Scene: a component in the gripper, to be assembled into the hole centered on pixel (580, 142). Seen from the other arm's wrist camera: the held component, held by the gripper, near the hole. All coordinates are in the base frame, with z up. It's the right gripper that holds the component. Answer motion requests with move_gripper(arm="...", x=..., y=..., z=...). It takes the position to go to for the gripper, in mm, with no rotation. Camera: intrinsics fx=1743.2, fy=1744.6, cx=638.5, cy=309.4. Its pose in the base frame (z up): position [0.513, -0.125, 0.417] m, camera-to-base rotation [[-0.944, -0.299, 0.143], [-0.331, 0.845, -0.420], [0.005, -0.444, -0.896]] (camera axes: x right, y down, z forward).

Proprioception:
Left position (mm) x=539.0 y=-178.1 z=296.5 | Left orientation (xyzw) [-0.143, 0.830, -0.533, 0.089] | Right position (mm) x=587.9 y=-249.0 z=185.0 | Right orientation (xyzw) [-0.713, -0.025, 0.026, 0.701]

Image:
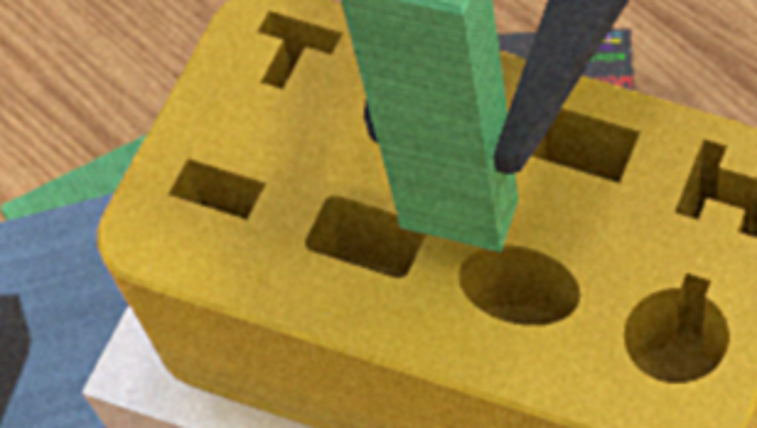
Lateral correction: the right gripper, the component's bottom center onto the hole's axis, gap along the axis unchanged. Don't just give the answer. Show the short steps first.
Now at x=587.9 y=-249.0 z=185.0
Move by x=-12.6 y=-24.0 z=0.0
x: 587.9 - 12.6 = 575.3
y: -249.0 - 24.0 = -273.0
z: 185.0 + 0.0 = 185.0
Answer: move_gripper(arm="right", x=575.3, y=-273.0, z=185.0)

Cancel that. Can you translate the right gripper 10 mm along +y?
move_gripper(arm="right", x=587.9, y=-239.0, z=185.0)
